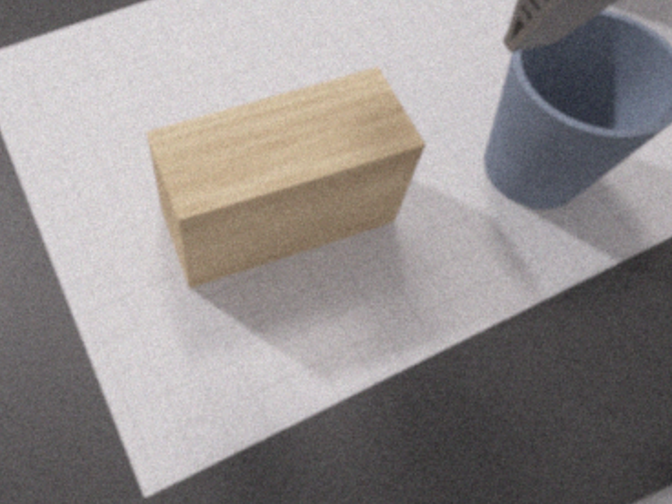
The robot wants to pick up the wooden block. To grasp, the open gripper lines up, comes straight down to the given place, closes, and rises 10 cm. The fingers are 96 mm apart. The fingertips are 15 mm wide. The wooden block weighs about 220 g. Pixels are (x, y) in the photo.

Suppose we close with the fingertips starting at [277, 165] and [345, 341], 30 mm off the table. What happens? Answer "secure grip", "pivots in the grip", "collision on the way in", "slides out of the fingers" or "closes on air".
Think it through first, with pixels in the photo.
Way in: a finger hits the wooden block at [265, 121].
Answer: collision on the way in
